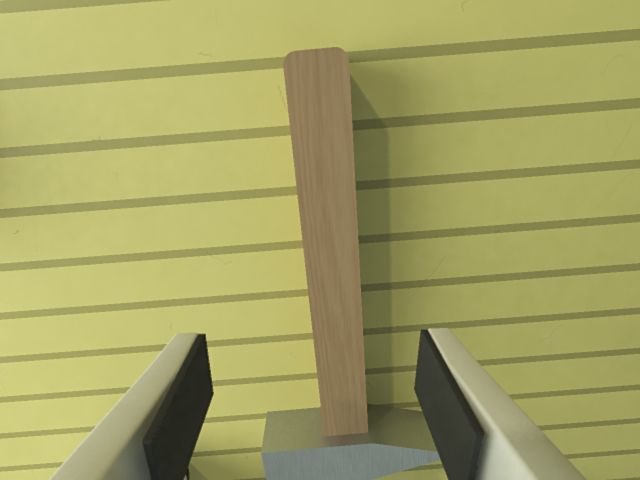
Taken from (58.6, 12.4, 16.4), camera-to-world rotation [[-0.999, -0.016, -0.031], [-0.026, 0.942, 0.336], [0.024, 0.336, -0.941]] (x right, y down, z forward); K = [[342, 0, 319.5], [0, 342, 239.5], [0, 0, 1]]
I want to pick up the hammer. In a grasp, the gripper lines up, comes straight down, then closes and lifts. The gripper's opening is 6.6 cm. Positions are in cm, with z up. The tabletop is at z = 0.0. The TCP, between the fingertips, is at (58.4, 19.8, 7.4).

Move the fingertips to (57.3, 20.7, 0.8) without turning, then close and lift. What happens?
It swings in the fingers, since they grip too far from its center of mass.
